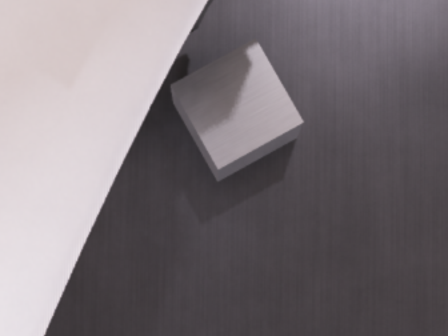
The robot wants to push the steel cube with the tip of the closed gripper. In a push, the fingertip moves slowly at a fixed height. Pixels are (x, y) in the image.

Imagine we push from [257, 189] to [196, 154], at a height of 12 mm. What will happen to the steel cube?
It slides, and turns clockwise by about 35° (seen from above).
